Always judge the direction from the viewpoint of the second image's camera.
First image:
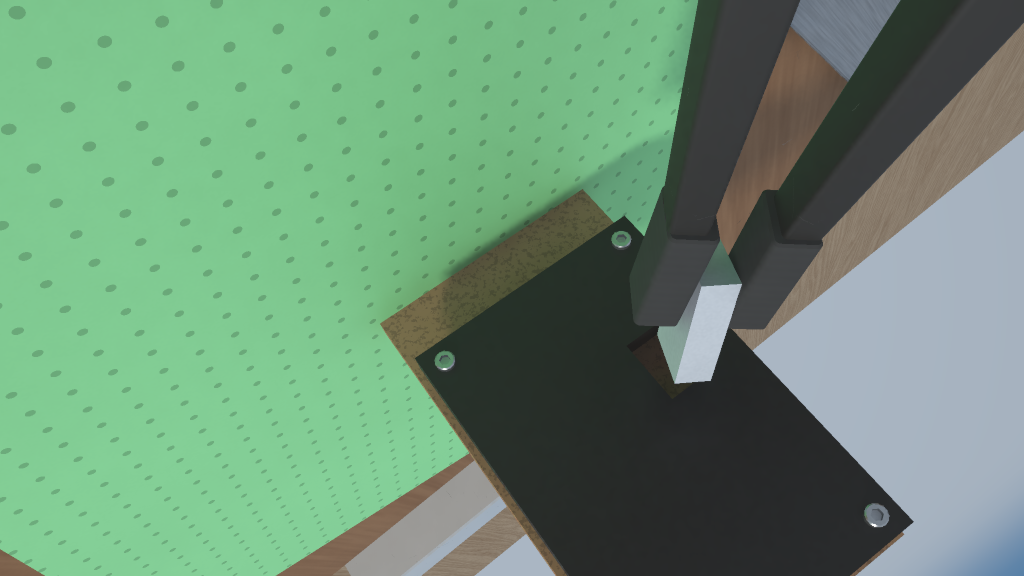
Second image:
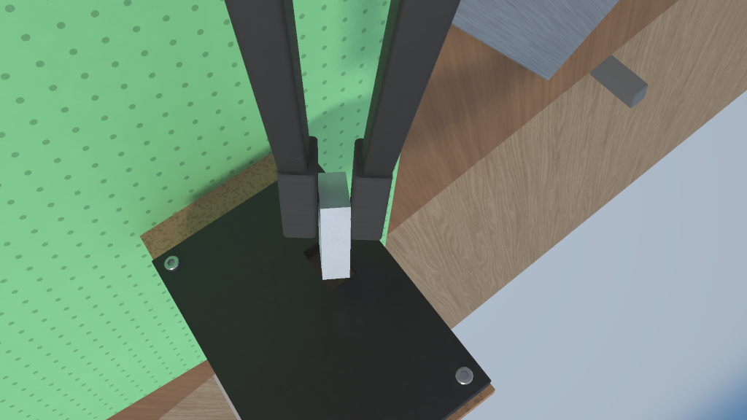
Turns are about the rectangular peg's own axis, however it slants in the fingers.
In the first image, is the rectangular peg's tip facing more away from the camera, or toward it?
away
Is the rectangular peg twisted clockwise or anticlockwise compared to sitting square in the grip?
anticlockwise
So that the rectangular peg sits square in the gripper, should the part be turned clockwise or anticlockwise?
clockwise
